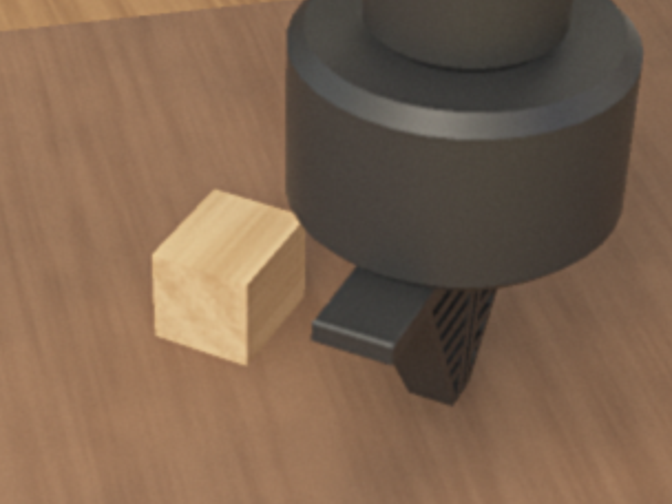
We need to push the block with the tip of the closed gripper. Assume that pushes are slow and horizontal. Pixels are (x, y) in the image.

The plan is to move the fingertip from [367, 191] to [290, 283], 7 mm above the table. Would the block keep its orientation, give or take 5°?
No.
